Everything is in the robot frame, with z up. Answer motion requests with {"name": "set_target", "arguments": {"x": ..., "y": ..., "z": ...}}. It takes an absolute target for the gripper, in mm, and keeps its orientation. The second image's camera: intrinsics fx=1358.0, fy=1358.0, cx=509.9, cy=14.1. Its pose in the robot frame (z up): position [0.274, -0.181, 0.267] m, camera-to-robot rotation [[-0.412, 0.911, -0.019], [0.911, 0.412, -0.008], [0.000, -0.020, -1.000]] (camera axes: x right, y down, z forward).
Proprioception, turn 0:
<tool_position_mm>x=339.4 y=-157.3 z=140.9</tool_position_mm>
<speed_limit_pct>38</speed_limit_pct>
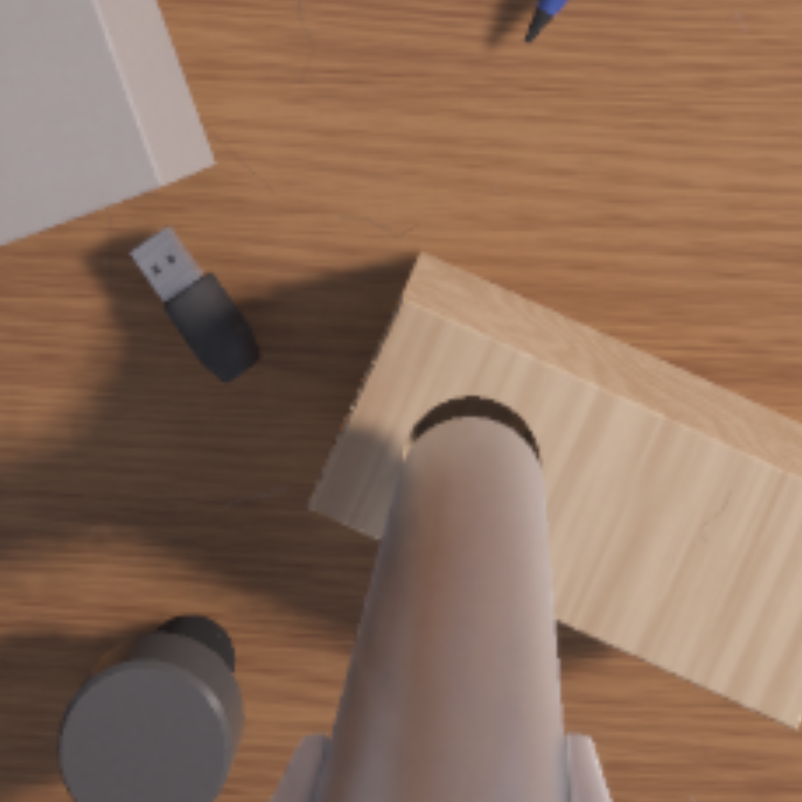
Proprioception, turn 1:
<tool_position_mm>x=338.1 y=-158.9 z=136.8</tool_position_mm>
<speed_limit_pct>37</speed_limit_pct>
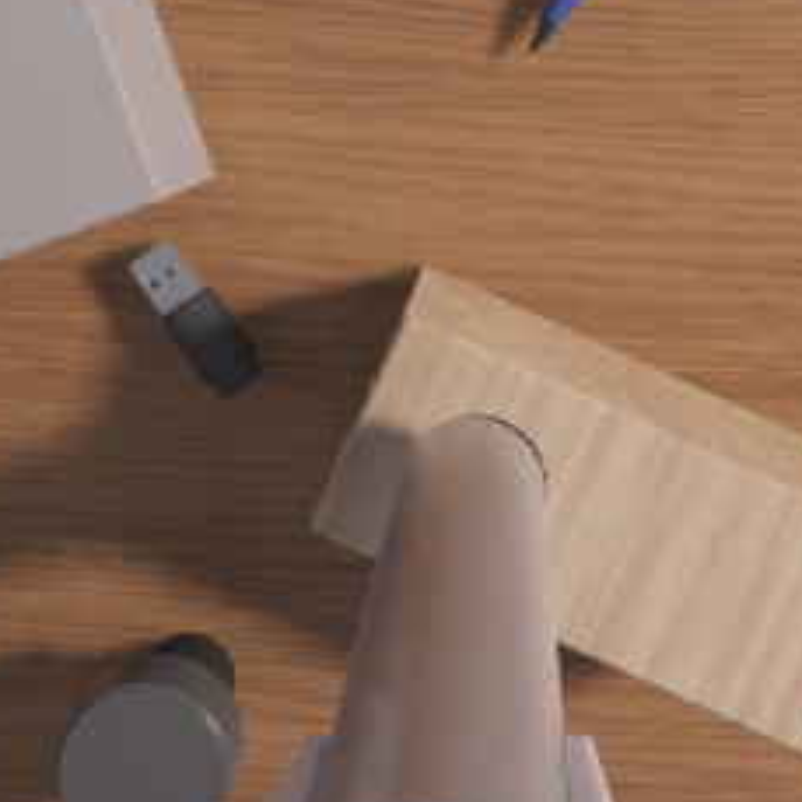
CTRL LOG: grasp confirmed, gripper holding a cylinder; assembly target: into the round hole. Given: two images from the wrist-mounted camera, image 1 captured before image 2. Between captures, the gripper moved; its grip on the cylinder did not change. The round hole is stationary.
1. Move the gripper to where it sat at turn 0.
{"name": "set_target", "arguments": {"x": 339.4, "y": -157.3, "z": 140.9}}
